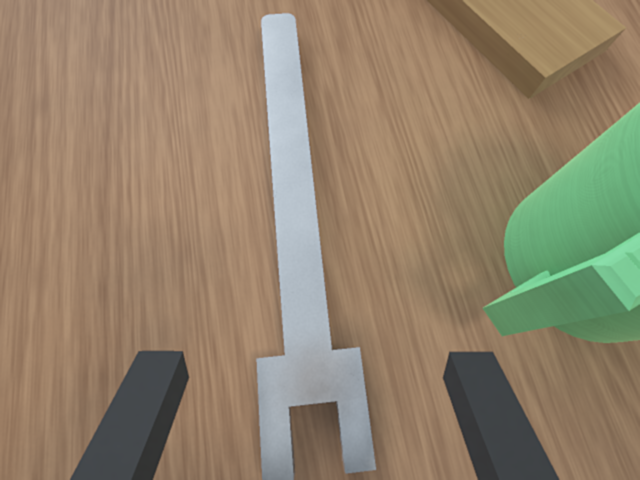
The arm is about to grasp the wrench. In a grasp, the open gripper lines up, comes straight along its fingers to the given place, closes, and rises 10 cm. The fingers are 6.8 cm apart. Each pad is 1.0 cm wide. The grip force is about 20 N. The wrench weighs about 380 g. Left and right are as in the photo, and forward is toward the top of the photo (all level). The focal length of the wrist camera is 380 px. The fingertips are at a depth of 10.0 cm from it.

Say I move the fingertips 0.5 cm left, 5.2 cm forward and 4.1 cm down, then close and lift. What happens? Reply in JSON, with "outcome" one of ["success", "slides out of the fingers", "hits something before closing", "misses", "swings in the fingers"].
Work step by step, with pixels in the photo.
Open fingertips: (223, 232) and (388, 233)
Their height above the table: 1.8 cm
Way in: clear.
Between the pads: nothing. They close 0.4 cm to the side of it.
Answer: {"outcome": "misses"}
